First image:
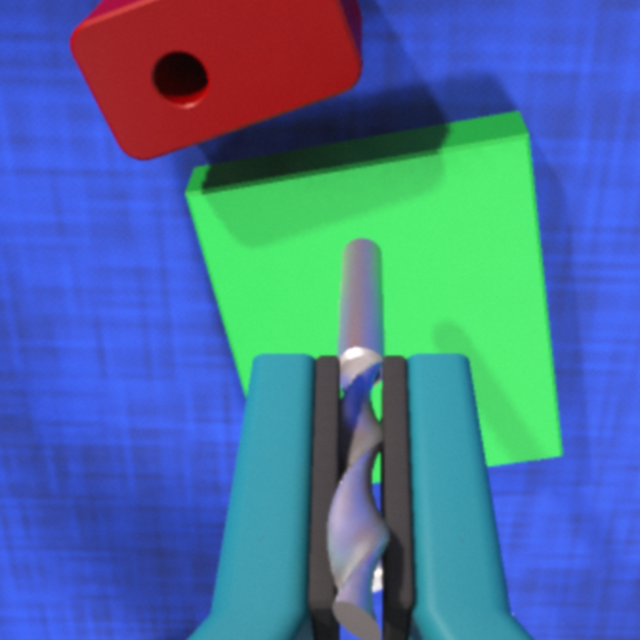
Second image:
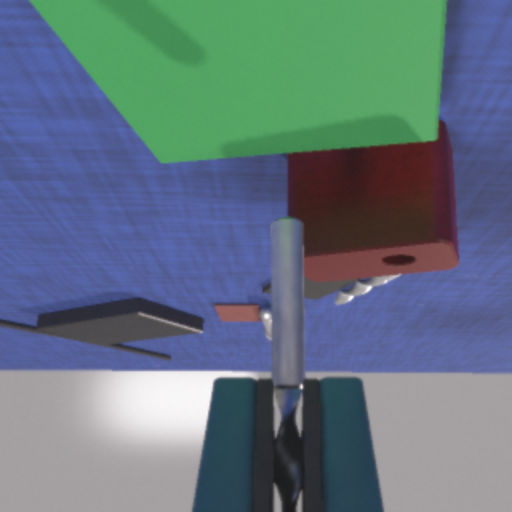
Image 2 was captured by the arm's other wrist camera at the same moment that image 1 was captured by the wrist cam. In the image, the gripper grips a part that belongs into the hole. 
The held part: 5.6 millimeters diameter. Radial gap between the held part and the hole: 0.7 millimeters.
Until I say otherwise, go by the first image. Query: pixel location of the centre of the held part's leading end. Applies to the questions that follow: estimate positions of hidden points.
[362, 254]

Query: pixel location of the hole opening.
[180, 79]

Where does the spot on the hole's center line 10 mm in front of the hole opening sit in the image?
[166, 105]

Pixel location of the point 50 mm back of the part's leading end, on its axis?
[358, 498]

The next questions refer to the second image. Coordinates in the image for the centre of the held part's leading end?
[287, 221]

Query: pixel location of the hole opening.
[398, 260]

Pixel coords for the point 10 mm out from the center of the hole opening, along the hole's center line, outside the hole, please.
[400, 306]

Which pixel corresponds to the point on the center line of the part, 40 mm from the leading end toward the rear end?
[288, 458]

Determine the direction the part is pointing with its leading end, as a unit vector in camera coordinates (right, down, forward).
[-0.01, -0.98, 0.22]

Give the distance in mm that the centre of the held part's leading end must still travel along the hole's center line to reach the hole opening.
1.2 mm

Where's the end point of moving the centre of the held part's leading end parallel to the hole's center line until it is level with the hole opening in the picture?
[287, 215]

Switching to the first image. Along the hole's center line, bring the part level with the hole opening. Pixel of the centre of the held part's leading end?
[362, 250]

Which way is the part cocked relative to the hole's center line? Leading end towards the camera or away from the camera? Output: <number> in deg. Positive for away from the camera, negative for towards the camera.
0

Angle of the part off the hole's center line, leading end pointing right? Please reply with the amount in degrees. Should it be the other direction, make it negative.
1

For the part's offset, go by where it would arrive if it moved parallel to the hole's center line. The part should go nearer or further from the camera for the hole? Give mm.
Nearer, 19.0 mm.

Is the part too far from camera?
Yes

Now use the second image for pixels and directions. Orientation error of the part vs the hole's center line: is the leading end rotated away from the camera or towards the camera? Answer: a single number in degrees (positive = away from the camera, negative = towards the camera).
-1

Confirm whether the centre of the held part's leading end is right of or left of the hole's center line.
Left

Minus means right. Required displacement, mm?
-20.8 mm
